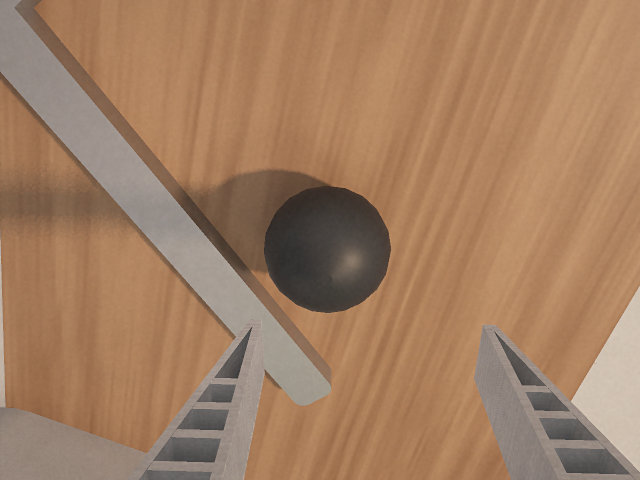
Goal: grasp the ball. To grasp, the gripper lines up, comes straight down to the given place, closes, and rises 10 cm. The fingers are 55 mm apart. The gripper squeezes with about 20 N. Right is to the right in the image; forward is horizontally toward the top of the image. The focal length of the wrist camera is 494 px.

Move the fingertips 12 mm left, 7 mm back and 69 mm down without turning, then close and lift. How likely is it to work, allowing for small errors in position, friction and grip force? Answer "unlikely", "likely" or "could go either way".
likely
